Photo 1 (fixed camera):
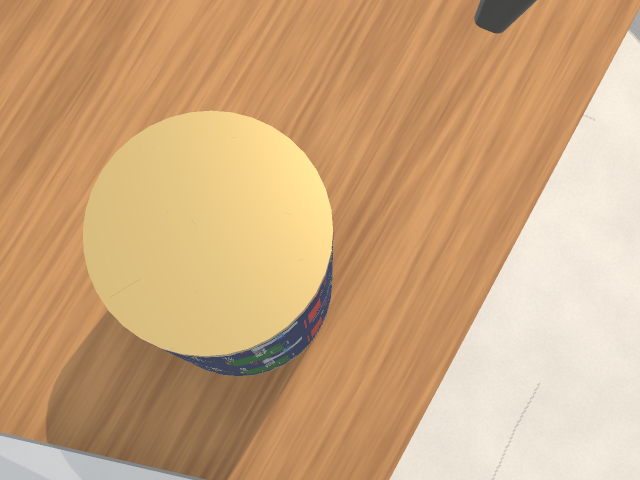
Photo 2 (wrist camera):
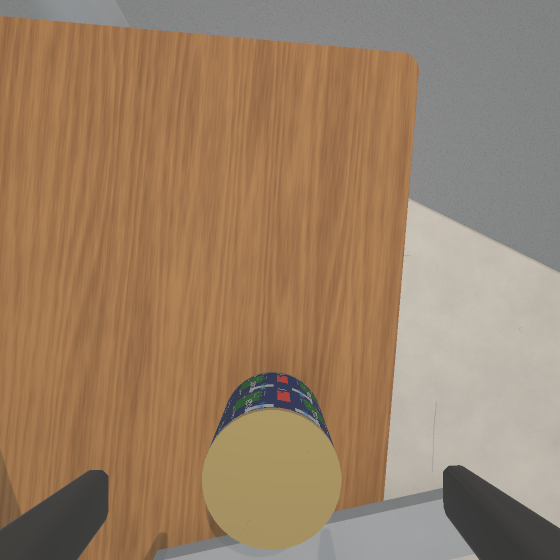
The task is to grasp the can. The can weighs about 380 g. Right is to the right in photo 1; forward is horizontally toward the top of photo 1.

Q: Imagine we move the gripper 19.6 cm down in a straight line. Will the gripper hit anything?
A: No
